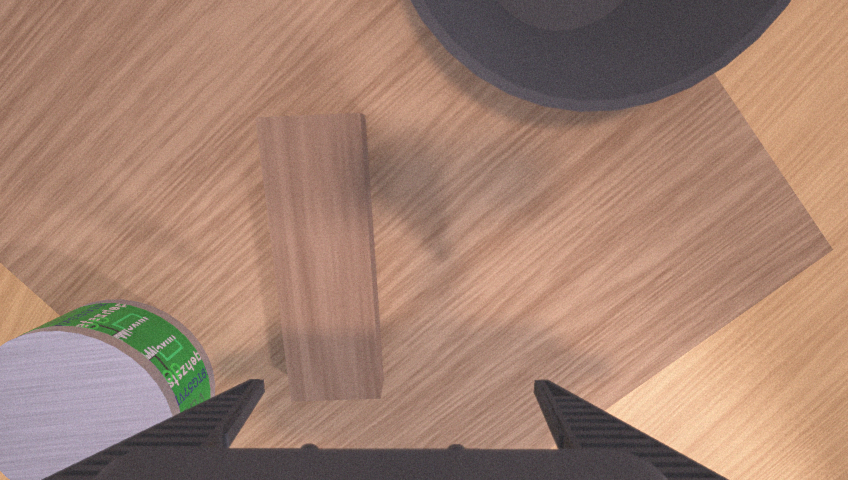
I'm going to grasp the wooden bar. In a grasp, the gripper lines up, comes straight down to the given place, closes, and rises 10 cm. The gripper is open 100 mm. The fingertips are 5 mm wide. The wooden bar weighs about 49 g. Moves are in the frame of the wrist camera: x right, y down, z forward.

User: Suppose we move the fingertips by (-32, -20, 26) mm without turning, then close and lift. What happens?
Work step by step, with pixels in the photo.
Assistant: Open fingertips: (212, 318) and (443, 319)
Their height above the table: 19 mm
Way in: clear.
Between the pads: nothing. They close 3 mm short of it.
Answer: The fingers miss it, and close on air.

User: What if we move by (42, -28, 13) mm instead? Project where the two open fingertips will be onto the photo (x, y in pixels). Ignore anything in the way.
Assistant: (379, 304) and (628, 305)

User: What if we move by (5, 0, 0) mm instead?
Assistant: (277, 385) and (546, 385)

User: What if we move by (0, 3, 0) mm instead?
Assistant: (264, 394) and (533, 394)
